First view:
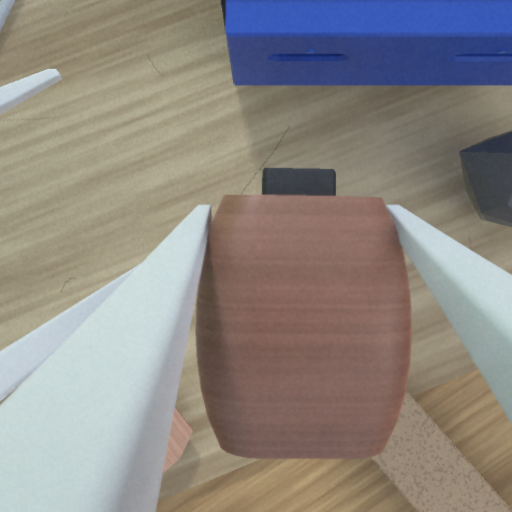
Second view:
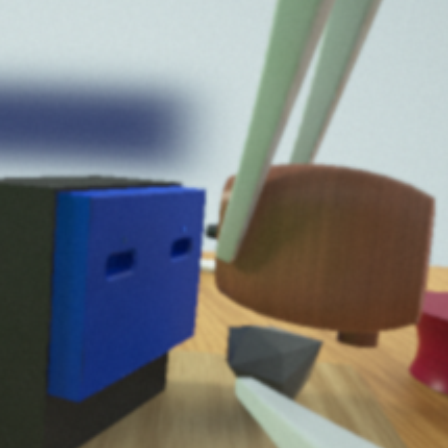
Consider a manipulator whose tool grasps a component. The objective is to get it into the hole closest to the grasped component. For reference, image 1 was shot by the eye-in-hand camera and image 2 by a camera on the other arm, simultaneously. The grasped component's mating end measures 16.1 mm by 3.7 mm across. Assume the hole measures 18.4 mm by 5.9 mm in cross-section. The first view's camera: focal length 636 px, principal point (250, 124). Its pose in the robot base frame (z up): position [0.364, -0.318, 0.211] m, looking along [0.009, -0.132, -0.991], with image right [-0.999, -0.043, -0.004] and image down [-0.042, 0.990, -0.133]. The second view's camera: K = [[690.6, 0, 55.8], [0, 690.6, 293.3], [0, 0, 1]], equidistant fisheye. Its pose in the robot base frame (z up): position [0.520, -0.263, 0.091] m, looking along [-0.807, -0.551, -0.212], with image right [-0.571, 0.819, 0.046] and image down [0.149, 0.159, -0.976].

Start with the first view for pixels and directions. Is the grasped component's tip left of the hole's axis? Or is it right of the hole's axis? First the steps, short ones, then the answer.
Tip at (299, 168), hole at (307, 57)
Gap along the axis ≈ 27.9 mm
Pushed straight in, it lands at (297, 43)
Its miss has a component of 9.7 px left
Scale that way ≈ 4.28 px/mm
Offset = 9.7 / 4.28 = 2.3 mm
Final answer: Left
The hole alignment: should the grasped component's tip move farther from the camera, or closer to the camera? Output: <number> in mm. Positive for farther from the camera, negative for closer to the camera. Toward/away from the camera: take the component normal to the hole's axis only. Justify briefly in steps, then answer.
The first view: tip at (299, 168), hole at (307, 57)
The second view: tip at (216, 230), hole at (122, 264)
Let g be the gap along the axis, d the offset away from the first view's camera, and s the offset to the right in the first view
s ≈ -2.3 mm
In the first view it looks 24.1 mm out along the axis: 0.97 g + 0.23 d = 24.1
In the second view it looks -12.1 mm across the axis (down is positive): 0.96 d - 0.26 s = -12.1
Solving: g = 28.0 mm, d = -13.2 mm
Final answer: +13.2
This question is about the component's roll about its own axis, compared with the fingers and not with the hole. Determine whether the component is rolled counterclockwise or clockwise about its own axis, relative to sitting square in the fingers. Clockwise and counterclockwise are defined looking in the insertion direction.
Clockwise
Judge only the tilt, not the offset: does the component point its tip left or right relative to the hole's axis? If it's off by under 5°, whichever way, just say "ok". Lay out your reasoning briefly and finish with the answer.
Tip at (299, 168)
50 mm back along its center line: (297, 410)
If it were straight, that would be at (301, 409)
The difference has a component of 3.6 px left
At about 4.83 px/mm, that's 3.6 / 4.83 = 0.7 mm
Its back end leans asin(0.7 / 50) = 1° that way, so its tip points right
Final answer: ok
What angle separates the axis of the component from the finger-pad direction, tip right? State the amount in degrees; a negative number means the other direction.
+1
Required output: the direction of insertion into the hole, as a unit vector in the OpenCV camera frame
[0.00, -0.99, 0.13]
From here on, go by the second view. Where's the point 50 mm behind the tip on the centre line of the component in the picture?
(410, 256)
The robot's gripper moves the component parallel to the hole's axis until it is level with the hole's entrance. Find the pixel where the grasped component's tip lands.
(119, 218)
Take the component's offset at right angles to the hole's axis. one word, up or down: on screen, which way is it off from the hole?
up
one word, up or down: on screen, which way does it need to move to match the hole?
down
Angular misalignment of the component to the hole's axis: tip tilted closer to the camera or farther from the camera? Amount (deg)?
Farther, 1°
